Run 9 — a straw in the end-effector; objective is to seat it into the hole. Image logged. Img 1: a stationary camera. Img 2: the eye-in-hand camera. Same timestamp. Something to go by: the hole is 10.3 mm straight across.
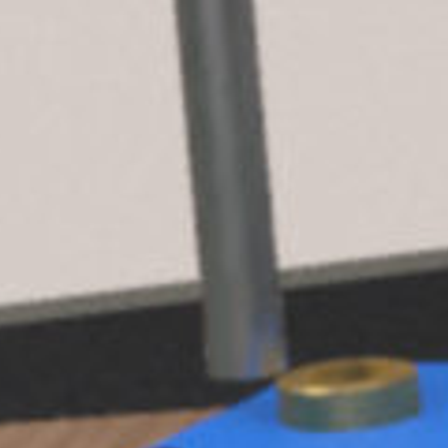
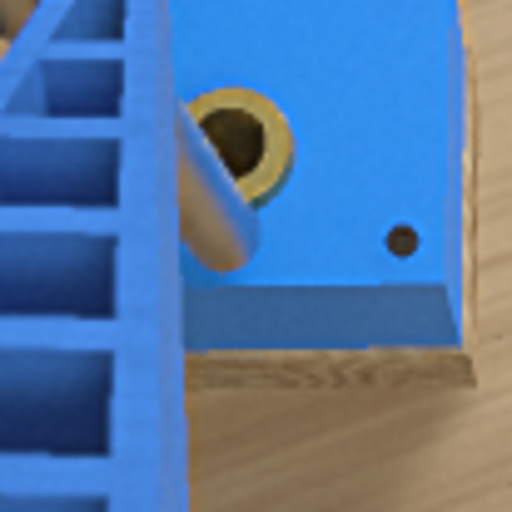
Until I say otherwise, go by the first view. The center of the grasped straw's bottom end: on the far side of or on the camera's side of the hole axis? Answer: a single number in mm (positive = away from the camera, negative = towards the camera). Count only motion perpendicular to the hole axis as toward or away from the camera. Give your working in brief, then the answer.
The first view: tip at (247, 371), hole at (347, 373)
The second view: tip at (225, 236), hole at (226, 144)
Let g be the gap along the axis, d the offset away from the first view's camera, and s the offset to the right in the first view
s ≈ -11.3 mm
In the first view it looks 1.4 mm out along the axis: 0.98 g + 0.2 d = 1.4
In the second view it looks -6.0 mm across the axis (right is positive): -1.0 d + 0.1 s = -6.0
Solving: g = 0.4 mm, d = 4.9 mm
=> 4.9
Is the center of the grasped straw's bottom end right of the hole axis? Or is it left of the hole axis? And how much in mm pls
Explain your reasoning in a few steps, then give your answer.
Tip at (247, 371), hole at (347, 373)
Gap along the axis ≈ 0.5 mm
Pushed straight in, it lands at (248, 375)
Its miss has a component of 98.7 px left
Scale that way ≈ 8.71 px/mm
Offset = 98.7 / 8.71 = 11.3 mm
=> Left, 11.3 mm
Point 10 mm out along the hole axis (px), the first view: (338, 287)
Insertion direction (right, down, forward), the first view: [0.10, 0.99, 0.14]
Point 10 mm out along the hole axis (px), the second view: (211, 119)
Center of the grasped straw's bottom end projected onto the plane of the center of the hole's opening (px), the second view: (226, 237)
